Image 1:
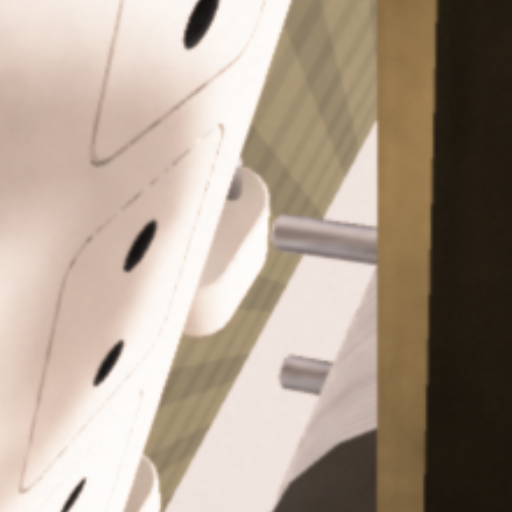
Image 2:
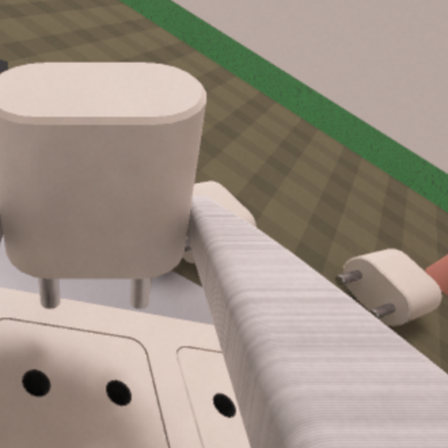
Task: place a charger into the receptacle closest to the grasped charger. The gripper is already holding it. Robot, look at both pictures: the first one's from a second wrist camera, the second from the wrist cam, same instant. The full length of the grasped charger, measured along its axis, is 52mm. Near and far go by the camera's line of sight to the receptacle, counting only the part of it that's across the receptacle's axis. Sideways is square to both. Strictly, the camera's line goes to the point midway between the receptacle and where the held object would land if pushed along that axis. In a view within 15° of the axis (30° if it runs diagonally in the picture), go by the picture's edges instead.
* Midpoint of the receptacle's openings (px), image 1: (124, 307)
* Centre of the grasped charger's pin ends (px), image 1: (280, 304)
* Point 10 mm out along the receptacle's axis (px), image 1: (203, 350)
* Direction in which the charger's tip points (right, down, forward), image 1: [-0.96, -0.14, 0.23]
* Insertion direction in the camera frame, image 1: [-0.88, -0.47, 0.00]
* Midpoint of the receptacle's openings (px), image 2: (78, 387)
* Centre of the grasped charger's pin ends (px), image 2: (95, 302)
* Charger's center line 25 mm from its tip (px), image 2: (95, 215)
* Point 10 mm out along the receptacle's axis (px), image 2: (97, 360)
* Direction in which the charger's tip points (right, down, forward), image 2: [0.00, 0.77, 0.64]
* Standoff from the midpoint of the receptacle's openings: 14 mm
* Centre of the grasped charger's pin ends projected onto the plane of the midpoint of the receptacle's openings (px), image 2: (70, 341)
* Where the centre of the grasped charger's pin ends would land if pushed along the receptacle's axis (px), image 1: (177, 249)

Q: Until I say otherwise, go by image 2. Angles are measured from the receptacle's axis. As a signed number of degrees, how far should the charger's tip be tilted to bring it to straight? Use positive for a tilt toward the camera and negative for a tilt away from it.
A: +14°

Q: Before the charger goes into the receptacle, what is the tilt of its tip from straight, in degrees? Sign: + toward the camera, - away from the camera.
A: -14°

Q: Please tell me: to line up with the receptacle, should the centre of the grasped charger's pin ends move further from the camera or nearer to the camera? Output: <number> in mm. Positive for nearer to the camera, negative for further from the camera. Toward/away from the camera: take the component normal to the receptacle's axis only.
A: 9

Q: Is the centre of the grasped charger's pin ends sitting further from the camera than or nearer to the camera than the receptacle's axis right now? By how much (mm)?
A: 9 mm further

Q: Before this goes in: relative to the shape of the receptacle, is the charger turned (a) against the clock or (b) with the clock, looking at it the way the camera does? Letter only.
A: b

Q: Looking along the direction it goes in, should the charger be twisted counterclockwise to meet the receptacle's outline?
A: Yes.

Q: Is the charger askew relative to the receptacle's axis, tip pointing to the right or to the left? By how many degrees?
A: 19° right

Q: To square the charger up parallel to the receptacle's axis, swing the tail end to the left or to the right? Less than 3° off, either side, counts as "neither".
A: Right

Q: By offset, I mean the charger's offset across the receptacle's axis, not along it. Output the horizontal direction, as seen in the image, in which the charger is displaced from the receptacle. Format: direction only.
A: left

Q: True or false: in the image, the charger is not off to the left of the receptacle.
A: False
